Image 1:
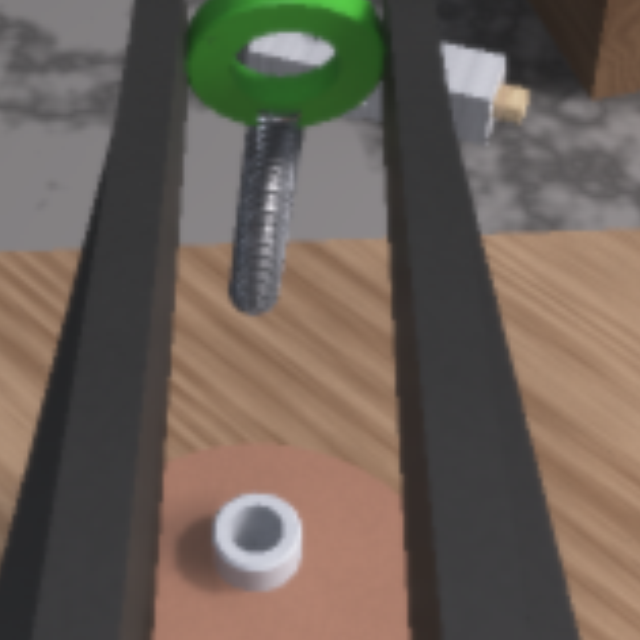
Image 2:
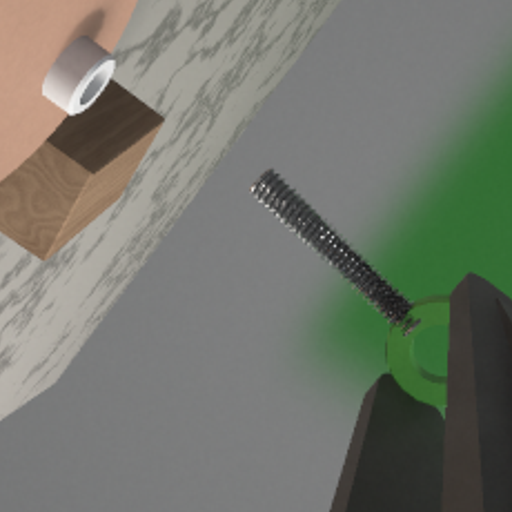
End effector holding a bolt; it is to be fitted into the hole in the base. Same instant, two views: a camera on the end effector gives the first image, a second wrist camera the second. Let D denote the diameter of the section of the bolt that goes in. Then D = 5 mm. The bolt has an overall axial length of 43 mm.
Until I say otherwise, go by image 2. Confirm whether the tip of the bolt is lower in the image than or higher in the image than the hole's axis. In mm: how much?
higher, 3.3 mm
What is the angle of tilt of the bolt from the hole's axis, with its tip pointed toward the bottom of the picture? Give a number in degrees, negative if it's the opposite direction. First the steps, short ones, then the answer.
Tip at (260,179)
30 mm back along its center line: (414,325)
If it were straight, that would be at (427,304)
The difference has a component of 24.2 px toward the bottom of the picture
At about 6.87 px/mm, that's 24.2 / 6.87 = 3.5 mm
Its back end leans asin(3.5 / 30) = 7° that way, so its tip points toward the top of the picture
Answer: -7
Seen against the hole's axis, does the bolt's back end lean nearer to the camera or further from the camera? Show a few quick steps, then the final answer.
If it were straight, the bolt would be seen about 88° from end-on
It's seen about 81° from end-on
Its back end leans 88 - 81 = 7° nearer to the camera, so its tip points further from the camera
Answer: nearer
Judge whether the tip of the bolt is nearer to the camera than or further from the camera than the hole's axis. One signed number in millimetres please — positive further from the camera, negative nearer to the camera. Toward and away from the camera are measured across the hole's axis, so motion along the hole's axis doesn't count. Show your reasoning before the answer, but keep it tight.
Image 2: tip at (260,179), hole at (94,86)
Image 1: tip at (253,295), hole at (256,528)
Let g be the gap along the axis, d the offset away from image 2's camera, and s the offset downward in image 2
s ≈ -3.3 mm
In image 2 it looks 24.0 mm out along the axis: 0.97 g + 0.25 d = 24.0
In image 1 it looks 21.6 mm out along the axis: 0.56 g + 0.79 d - 0.24 s = 21.6
Solving: g = 22.0 mm, d = 10.8 mm
Answer: +10.8
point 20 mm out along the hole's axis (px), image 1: (255,402)
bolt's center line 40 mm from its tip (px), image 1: (290,16)
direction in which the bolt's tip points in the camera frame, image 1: [-0.09, 0.68, 0.73]
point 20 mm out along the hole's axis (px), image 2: (229,187)
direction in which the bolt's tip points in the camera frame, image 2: [-0.72, -0.69, -0.08]
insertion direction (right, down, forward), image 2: [-0.79, -0.59, -0.19]
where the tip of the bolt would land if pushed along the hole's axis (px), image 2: (126,79)
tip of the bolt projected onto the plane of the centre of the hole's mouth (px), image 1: (254,435)
